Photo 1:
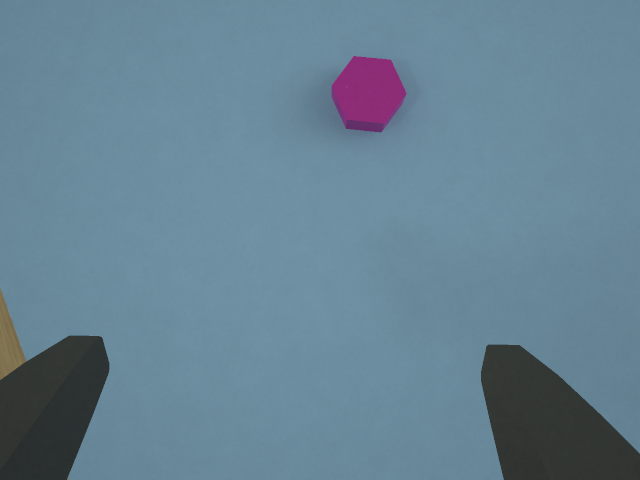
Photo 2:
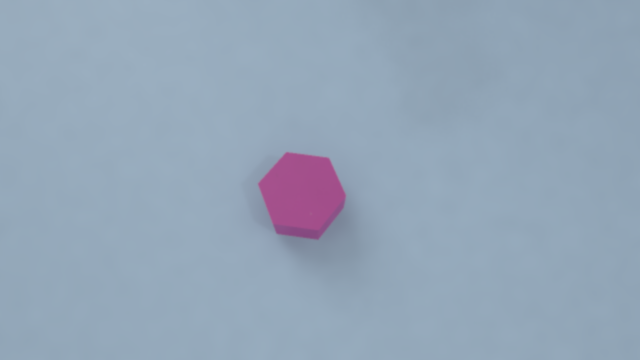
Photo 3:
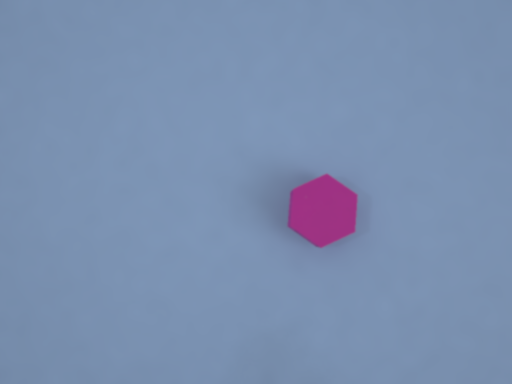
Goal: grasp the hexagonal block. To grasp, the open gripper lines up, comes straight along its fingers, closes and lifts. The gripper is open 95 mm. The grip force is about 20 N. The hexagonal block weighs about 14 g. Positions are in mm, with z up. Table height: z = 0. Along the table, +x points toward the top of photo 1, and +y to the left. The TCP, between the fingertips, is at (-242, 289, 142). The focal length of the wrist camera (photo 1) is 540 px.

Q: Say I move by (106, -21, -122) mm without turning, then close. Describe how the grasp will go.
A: The fingers miss it, and close on air.
